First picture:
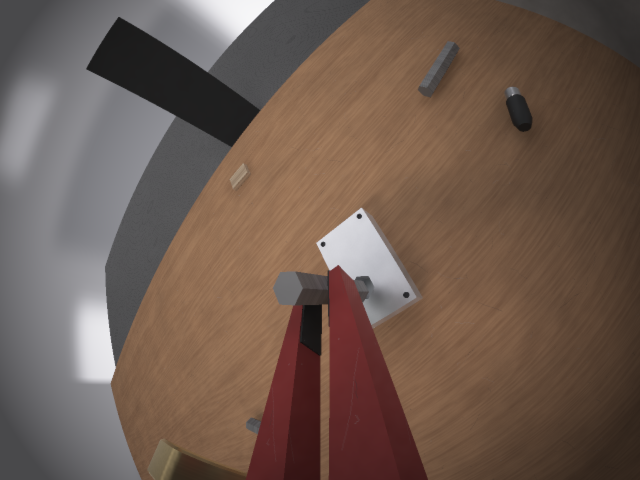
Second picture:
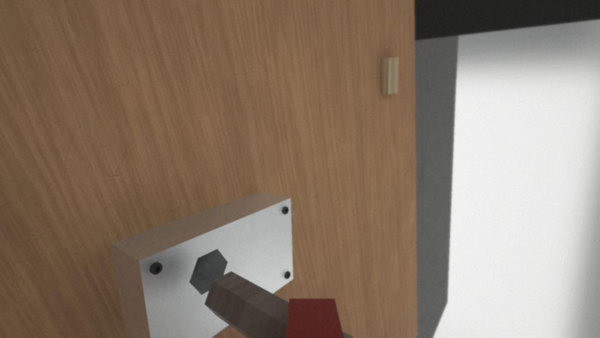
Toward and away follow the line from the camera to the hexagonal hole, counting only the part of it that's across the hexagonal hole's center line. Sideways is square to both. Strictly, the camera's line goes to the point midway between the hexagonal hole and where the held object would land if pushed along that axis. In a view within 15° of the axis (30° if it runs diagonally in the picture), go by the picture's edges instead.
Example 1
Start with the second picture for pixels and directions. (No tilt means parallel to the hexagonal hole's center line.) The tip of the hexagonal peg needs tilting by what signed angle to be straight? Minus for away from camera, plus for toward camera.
+1.8°
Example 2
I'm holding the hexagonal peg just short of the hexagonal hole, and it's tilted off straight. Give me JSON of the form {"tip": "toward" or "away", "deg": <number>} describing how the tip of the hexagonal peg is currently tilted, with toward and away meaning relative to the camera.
{"tip": "away", "deg": 1.8}
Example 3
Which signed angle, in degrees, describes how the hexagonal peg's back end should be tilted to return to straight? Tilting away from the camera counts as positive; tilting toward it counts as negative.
+1.8°
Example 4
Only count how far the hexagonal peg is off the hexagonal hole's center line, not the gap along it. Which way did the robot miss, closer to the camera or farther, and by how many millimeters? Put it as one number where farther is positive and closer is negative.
-3.1 mm
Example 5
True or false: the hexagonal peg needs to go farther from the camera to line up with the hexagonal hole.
True
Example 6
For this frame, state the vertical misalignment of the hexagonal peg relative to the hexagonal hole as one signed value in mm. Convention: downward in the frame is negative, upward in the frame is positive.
-4.7 mm
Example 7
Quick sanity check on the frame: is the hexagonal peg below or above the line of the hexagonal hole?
Below
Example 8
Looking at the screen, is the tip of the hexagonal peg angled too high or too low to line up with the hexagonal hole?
Too high
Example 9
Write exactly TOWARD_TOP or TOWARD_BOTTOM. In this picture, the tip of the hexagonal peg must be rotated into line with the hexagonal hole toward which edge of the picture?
TOWARD_BOTTOM
